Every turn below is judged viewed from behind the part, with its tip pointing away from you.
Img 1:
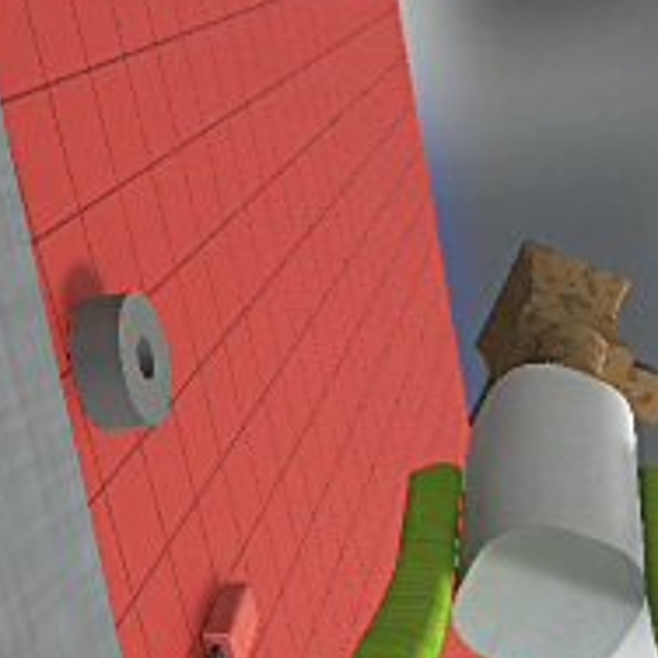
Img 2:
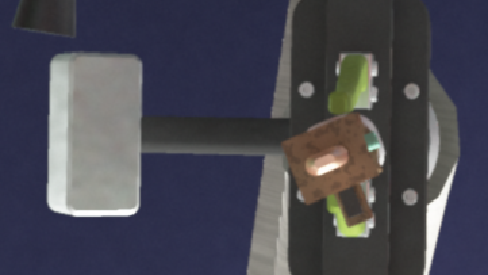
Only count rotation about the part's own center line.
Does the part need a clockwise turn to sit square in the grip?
no
